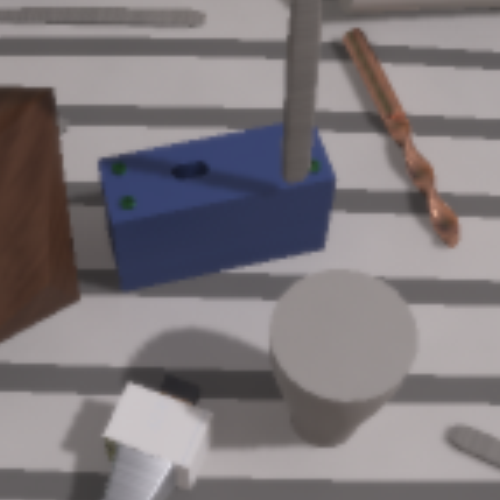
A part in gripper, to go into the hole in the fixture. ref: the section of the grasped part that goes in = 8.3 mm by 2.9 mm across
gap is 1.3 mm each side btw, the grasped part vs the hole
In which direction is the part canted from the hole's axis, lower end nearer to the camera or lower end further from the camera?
Further

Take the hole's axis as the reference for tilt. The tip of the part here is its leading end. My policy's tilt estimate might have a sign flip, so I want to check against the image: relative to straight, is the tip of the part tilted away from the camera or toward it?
The tip is tilted away from the camera.

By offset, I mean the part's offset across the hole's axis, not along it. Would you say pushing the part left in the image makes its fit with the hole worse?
No

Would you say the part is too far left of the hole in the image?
No

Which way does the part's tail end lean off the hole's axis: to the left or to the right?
Left

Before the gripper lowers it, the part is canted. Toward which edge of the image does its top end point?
Left

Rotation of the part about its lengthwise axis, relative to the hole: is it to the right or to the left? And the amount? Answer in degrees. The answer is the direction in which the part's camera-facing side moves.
Unclear from this view: somewhere between 20° left and 16° right. I'd look again from closer, or from another side.

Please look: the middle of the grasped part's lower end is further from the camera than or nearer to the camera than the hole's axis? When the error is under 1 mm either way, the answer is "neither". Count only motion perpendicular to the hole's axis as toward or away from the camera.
Nearer
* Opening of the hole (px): [190, 170]
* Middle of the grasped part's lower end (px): [294, 180]
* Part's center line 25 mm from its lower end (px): [298, 124]
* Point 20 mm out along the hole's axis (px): [189, 125]
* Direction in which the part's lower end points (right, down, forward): [0.03, 0.47, 0.88]
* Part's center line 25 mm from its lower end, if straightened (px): [301, 121]
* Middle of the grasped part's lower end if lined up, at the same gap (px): [190, 154]
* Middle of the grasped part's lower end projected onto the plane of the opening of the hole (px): [293, 195]
